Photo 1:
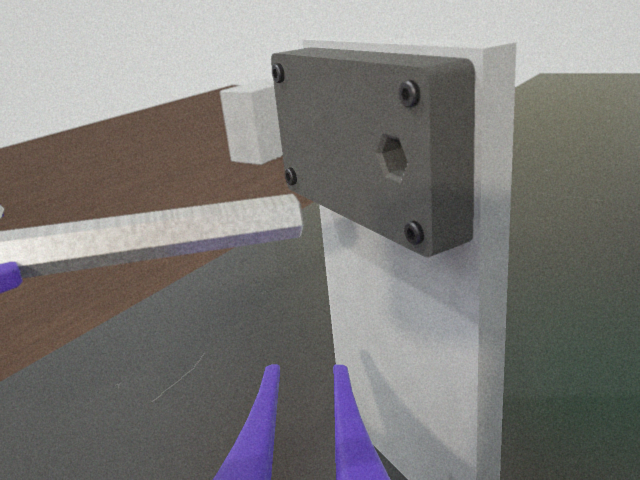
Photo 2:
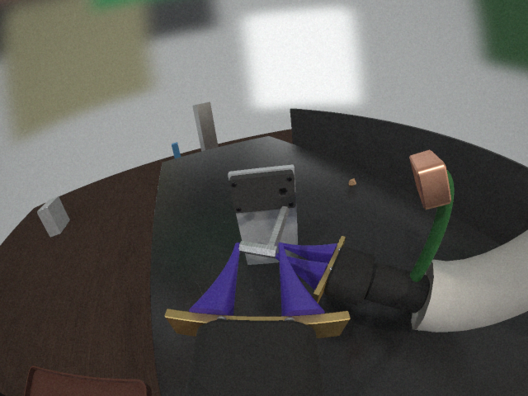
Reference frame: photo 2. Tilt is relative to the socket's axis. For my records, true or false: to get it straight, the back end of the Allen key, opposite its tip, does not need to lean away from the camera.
False

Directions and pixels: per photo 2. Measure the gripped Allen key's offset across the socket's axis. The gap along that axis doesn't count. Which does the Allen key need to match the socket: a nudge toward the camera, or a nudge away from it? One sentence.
It needs a nudge toward the camera.

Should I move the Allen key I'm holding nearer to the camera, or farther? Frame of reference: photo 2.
I should move it nearer.

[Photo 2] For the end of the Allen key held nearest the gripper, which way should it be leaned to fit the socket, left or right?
right

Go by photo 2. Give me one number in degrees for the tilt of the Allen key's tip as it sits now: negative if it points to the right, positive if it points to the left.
-14°

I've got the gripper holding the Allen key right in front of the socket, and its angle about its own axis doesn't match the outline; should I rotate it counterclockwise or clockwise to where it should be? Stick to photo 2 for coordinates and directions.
Rotate it 6° counterclockwise.
